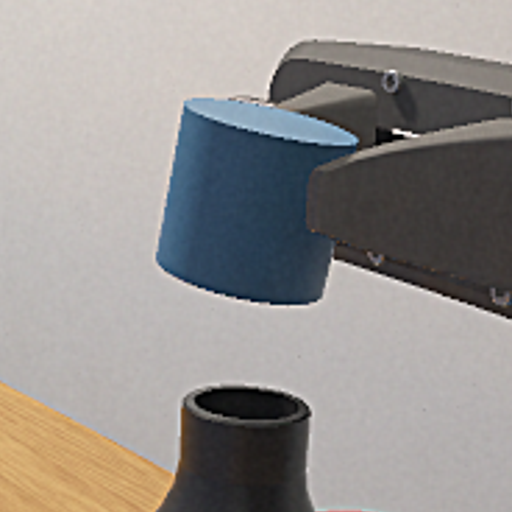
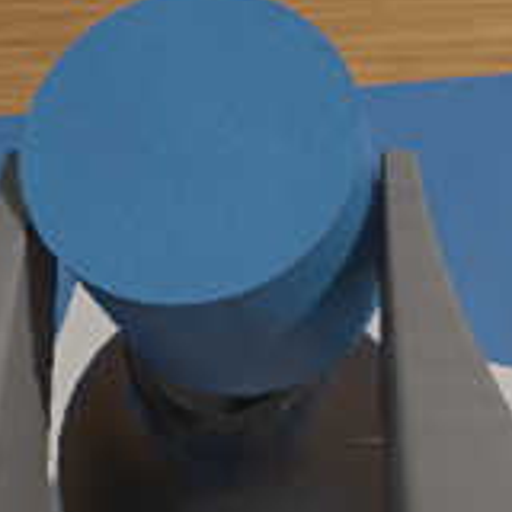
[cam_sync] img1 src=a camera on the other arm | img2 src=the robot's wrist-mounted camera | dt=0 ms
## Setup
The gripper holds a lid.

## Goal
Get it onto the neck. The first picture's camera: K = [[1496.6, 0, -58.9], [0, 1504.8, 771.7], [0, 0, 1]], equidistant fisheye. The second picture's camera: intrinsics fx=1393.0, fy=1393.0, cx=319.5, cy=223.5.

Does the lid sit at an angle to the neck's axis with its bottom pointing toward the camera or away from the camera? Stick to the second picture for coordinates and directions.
Away

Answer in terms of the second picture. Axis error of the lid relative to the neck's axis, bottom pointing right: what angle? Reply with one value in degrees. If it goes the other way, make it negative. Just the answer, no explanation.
8.1

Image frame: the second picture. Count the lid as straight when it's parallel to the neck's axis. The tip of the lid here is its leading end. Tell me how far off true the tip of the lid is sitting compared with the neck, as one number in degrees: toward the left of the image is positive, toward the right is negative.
-8.1°
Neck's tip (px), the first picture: (246,403)
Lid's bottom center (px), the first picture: (239,276)
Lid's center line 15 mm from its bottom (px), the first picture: (256,193)
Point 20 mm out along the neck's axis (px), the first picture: (253,292)
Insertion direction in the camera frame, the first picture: [0.02, 0.85, 0.53]
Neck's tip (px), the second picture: (221,338)
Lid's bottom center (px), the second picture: (247,256)
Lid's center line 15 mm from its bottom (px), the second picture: (219,199)
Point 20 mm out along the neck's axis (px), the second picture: (209,264)
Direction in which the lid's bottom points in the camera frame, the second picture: [0.13, 0.38, 0.92]
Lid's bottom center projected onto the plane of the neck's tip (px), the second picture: (256,339)
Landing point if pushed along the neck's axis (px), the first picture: (232,396)
